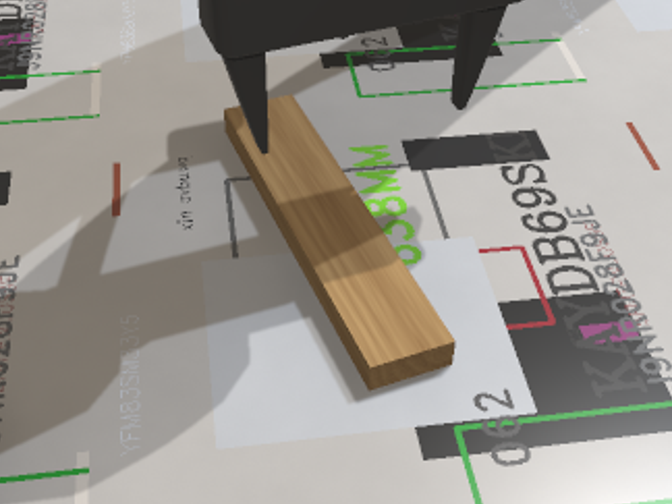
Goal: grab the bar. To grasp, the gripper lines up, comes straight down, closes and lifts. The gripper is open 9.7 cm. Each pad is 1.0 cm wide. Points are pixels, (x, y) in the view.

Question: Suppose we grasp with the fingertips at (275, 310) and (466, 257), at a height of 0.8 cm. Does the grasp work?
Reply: Yes
